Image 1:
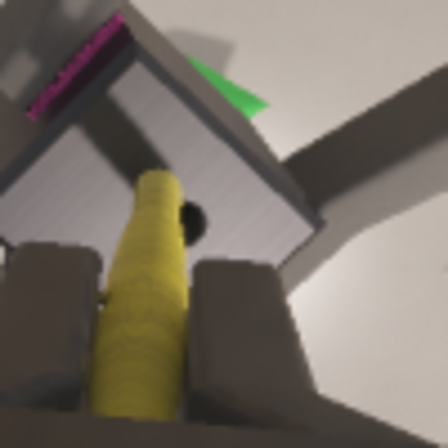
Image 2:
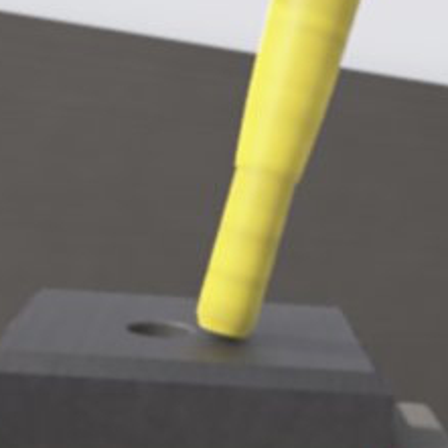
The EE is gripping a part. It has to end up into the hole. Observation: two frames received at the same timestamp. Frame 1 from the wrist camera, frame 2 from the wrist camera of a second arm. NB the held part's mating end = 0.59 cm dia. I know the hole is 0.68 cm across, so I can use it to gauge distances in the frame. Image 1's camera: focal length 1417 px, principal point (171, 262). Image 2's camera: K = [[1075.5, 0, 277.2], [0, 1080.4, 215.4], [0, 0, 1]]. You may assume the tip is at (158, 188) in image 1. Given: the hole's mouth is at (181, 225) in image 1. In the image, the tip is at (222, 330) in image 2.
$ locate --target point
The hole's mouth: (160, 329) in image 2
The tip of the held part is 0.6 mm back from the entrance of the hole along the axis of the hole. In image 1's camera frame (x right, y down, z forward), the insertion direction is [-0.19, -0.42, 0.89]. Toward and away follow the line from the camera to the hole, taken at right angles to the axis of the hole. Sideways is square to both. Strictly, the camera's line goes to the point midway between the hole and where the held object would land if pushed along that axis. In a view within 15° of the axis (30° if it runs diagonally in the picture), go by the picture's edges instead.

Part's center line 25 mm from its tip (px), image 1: (150, 257)
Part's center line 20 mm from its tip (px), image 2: (277, 138)
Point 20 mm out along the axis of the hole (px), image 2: (173, 131)
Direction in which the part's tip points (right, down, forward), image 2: [-0.27, 0.96, -0.01]
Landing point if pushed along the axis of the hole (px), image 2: (222, 337)
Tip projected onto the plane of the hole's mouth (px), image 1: (157, 186)
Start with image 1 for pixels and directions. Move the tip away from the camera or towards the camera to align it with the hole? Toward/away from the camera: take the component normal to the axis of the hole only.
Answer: Away
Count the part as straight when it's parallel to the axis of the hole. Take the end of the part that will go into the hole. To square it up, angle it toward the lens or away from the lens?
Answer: Toward the lens
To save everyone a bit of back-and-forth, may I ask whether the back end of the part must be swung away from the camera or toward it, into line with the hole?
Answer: Away
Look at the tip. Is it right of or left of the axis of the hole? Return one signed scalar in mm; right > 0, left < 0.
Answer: 0
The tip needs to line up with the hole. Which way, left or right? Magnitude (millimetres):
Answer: 0 mm
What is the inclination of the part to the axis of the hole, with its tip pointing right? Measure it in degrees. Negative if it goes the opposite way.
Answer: 10
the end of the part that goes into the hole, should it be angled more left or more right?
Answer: left
